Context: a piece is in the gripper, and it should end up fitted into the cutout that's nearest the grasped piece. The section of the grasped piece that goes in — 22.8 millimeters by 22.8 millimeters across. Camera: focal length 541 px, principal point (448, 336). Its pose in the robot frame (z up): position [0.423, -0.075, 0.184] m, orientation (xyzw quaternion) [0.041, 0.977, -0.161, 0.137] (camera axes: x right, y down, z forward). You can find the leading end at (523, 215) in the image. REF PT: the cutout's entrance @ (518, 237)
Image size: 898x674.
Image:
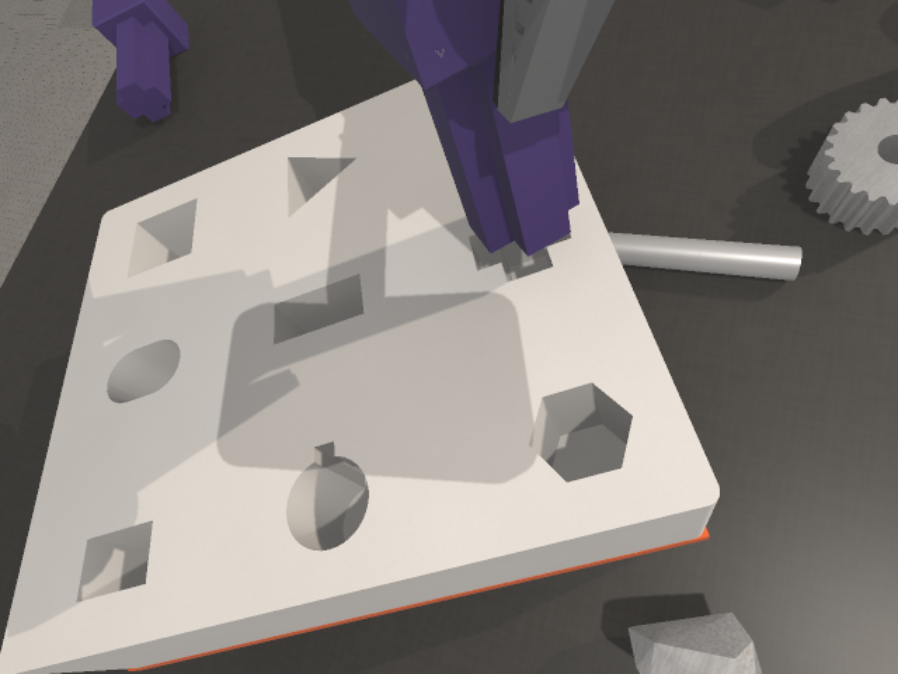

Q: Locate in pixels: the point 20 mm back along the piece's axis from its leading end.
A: (506, 143)

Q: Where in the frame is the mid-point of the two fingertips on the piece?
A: (468, 46)

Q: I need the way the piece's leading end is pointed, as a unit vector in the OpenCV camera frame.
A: [0.28, 0.54, 0.79]

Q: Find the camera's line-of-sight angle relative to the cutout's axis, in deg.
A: 40

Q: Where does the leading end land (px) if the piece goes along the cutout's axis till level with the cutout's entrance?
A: (528, 233)

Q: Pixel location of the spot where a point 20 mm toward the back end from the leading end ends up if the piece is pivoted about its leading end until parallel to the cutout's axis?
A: (502, 150)

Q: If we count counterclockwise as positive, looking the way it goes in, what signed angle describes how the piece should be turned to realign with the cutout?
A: -17°

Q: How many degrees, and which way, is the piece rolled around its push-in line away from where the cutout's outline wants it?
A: 17° counterclockwise.

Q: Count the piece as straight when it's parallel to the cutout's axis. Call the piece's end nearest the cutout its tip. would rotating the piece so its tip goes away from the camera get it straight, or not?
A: yes

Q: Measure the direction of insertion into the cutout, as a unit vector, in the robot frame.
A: [-0.03, 0.17, -0.98]

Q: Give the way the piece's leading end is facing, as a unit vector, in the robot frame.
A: [0.01, 0.26, -0.96]

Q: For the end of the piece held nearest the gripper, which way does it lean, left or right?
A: right

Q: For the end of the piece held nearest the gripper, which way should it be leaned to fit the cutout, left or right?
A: left

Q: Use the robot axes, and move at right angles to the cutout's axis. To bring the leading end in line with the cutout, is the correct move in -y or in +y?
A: +y

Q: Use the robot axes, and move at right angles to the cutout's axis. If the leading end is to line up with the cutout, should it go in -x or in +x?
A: +x

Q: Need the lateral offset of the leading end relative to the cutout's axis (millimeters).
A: 2.7
